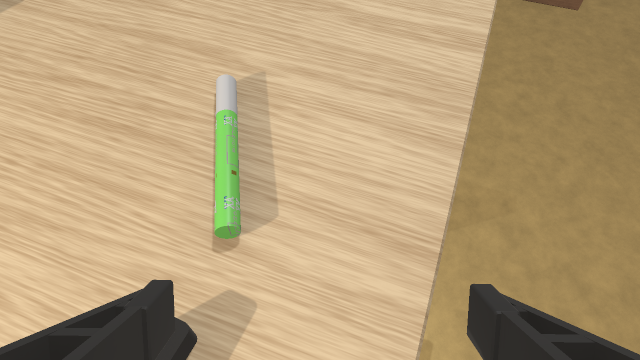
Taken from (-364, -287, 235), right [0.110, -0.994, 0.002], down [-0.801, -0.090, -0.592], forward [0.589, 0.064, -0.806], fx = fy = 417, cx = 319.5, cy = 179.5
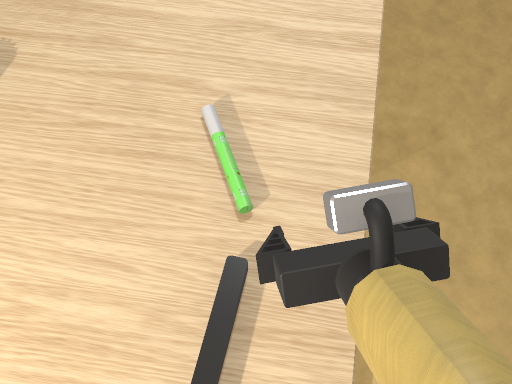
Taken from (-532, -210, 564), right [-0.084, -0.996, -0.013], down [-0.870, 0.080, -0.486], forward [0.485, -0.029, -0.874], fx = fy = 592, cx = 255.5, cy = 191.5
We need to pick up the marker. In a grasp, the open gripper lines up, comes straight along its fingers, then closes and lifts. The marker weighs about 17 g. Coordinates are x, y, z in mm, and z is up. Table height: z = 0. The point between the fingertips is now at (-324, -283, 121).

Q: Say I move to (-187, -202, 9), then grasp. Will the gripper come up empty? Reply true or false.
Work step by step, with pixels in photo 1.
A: Open fingertips: (169, 157) and (284, 158)
Their height above the table: 9 mm
Way in: clear.
The fingers overlap it by 16 mm from their tips.
Width at the pads: 16 mm
Once gripped, the pads press on it about 10° from head-on.
Weight: about 17 g
Center of mass: (226, 146)
The pads can hold that.
Answer: false
